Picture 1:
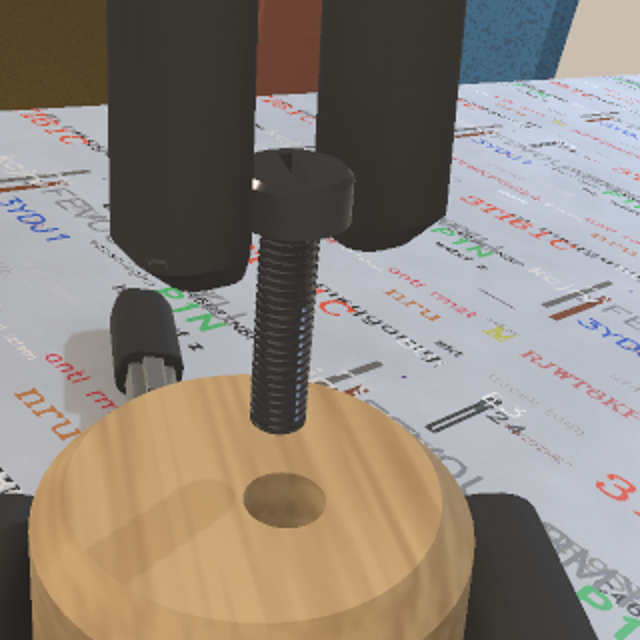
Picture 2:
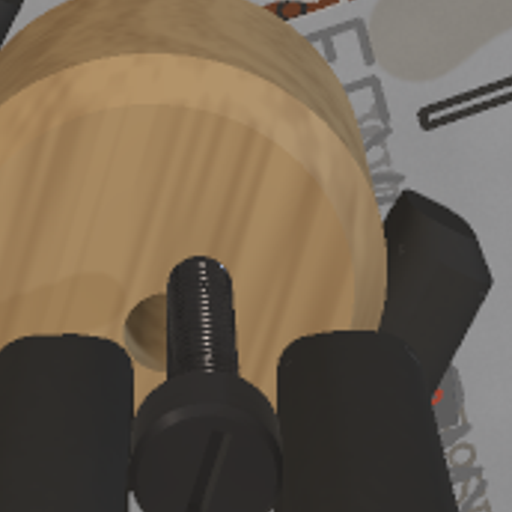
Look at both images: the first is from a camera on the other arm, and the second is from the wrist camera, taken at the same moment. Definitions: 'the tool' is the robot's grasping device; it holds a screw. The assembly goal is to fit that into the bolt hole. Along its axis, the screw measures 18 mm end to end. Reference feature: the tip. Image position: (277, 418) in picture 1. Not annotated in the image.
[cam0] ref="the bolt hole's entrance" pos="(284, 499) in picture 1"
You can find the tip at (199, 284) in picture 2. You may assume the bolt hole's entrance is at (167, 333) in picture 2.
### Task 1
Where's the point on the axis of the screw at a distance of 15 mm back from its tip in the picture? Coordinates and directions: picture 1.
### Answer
(291, 218)
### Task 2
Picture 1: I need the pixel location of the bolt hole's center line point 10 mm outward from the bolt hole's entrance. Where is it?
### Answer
(291, 366)
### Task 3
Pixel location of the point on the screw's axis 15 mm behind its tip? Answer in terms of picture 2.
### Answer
(205, 435)
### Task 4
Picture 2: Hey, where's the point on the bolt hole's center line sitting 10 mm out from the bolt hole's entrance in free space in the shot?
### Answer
(163, 429)
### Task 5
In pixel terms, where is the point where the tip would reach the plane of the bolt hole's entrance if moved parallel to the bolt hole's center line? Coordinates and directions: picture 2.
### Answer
(199, 263)
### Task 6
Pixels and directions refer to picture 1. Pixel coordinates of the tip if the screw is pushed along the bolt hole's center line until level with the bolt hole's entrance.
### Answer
(275, 450)
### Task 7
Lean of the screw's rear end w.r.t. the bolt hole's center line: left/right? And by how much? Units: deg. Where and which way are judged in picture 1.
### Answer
Right, 0.9 degrees
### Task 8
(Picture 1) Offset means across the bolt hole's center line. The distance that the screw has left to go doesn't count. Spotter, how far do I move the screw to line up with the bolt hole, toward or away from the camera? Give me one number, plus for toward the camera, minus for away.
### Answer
+5.1 mm
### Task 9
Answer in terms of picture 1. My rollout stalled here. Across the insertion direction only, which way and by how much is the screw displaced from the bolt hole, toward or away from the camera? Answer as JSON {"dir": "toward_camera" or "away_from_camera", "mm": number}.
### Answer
{"dir": "away_from_camera", "mm": 5.1}
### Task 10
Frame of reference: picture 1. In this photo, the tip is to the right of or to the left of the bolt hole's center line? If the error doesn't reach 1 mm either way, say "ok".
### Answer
ok
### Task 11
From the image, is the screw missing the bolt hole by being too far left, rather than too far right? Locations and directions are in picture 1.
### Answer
Yes
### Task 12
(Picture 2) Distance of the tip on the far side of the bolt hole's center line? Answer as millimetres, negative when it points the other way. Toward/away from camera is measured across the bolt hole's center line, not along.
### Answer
-4.7
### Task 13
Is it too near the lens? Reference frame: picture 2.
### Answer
Yes
